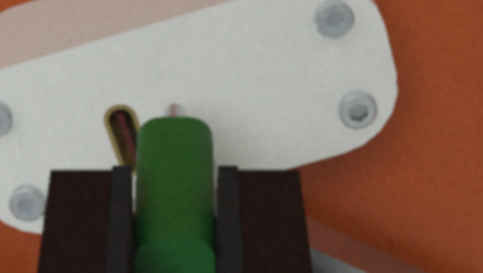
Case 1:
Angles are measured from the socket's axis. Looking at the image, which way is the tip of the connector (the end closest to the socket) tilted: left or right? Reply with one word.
right
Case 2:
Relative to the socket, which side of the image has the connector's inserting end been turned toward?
Right
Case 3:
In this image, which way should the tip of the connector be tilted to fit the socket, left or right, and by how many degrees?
Left, 2 degrees
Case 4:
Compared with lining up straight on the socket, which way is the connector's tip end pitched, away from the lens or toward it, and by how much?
Toward the lens, 4°
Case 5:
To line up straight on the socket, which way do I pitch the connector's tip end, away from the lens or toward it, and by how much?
Away from the lens, 4°
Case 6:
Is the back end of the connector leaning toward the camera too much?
No
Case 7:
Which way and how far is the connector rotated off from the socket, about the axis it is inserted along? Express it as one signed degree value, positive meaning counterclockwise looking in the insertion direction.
-17°
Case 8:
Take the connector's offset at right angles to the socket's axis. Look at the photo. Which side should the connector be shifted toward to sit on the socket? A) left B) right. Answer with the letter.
A
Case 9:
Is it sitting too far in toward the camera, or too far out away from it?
Too far in toward the camera
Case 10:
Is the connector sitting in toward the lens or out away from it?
in
